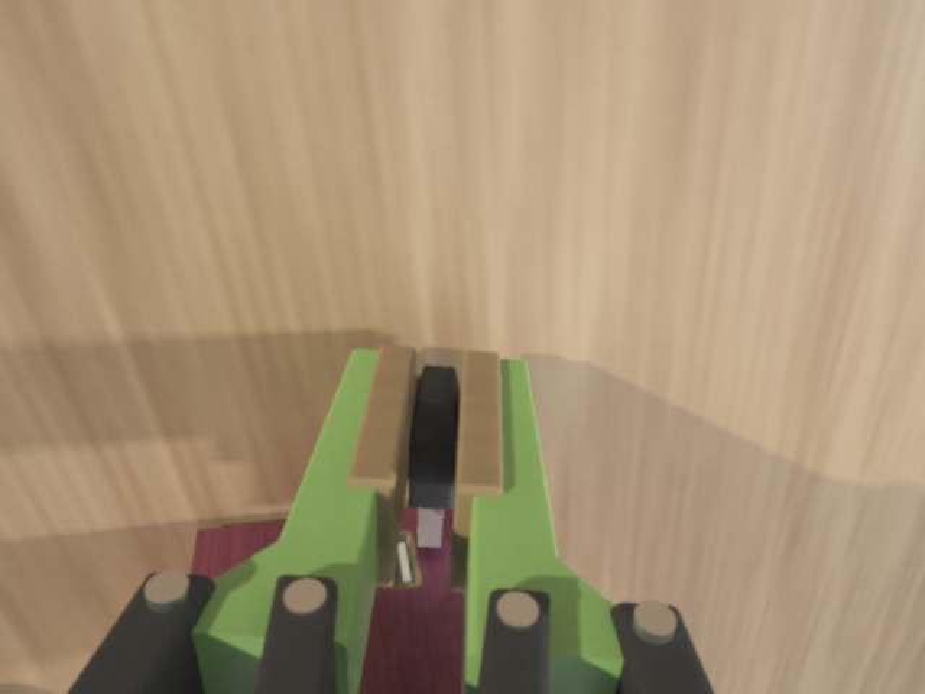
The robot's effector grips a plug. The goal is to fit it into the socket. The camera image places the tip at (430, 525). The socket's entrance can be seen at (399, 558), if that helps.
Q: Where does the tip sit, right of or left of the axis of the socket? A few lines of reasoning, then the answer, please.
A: Tip at (430, 525), socket at (399, 558)
Gap along the axis ≈ 2.4 mm
Pushed straight in, it lands at (430, 533)
Its miss has a component of 29.7 px right
Scale that way ≈ 5.02 px/mm
Offset = 29.7 / 5.02 = 5.9 mm
Final answer: right
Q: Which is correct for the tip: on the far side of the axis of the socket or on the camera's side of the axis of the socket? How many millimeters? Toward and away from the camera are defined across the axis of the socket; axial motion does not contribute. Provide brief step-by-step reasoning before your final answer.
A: Tip at (430, 525), socket at (399, 558)
Gap along the axis ≈ 2.4 mm
Pushed straight in, it lands at (430, 533)
Its miss has a component of 25.6 px away from the camera
Scale that way ≈ 3.83 px/mm
Offset = 25.6 / 3.83 = 6.7 mm
Final answer: far side, 6.7 mm
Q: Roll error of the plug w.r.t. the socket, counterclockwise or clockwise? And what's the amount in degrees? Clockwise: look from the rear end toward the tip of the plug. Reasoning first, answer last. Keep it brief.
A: Across its tip, its midline runs from (419, 524) to (442, 525)
Matched to the socket, that would run from (419, 526) to (441, 523)
So it's rolled about 13° clockwise
Final answer: clockwise, 13°
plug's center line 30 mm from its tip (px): (436, 405)
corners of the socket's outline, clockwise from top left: (384, 536), (407, 534), (416, 582), (391, 585)
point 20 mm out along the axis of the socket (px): (401, 481)
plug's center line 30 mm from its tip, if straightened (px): (436, 405)
